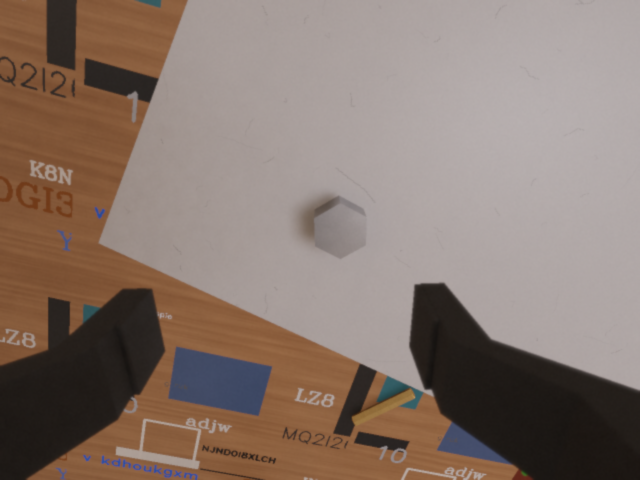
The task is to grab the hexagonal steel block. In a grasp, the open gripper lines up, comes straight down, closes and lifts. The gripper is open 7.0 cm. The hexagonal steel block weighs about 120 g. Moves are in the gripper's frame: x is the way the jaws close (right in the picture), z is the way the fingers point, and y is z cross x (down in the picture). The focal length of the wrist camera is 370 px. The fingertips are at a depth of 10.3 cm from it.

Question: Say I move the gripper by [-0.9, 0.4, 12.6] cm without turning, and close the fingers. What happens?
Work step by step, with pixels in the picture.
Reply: Open fingertips: [229, 204] and [345, 202]
Their height above the table: 1.3 cm
Way in: a finger hits the hexagonal steel block at [347, 220].
Answer: A finger hits the hexagonal steel block on the way in.
